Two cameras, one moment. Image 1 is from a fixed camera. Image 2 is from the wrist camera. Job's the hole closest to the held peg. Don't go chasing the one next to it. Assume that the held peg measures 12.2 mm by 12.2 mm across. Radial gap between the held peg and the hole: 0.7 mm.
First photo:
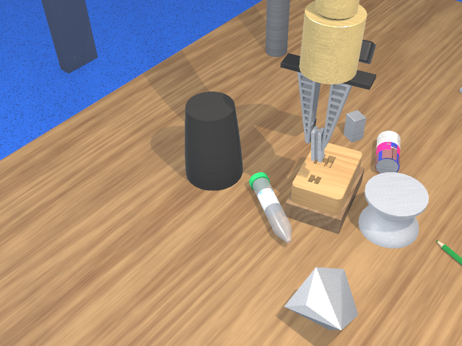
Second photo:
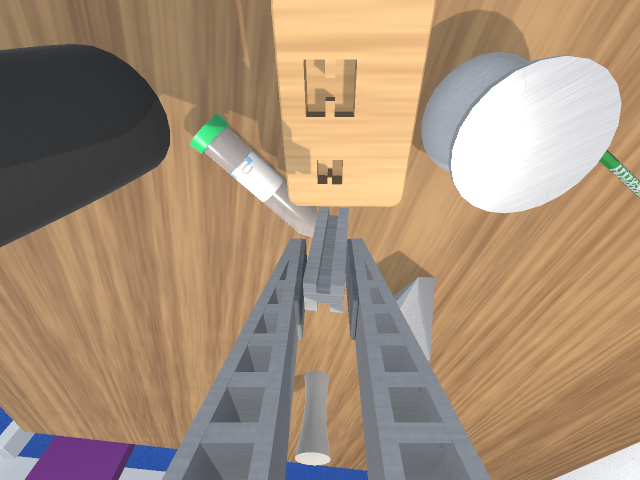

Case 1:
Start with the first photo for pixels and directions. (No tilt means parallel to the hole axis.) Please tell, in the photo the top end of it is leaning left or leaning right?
left
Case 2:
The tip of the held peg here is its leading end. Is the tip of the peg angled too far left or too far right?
Too far right
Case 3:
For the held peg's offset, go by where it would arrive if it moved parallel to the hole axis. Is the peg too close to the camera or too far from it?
Too close
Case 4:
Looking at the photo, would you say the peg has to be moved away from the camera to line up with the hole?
Yes
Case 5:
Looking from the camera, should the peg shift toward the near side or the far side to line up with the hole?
Far side
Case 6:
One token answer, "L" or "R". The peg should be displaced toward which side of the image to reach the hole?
L
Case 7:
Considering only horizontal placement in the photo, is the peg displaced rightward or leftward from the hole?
It's displaced rightward.
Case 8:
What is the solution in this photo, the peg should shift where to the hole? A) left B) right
A
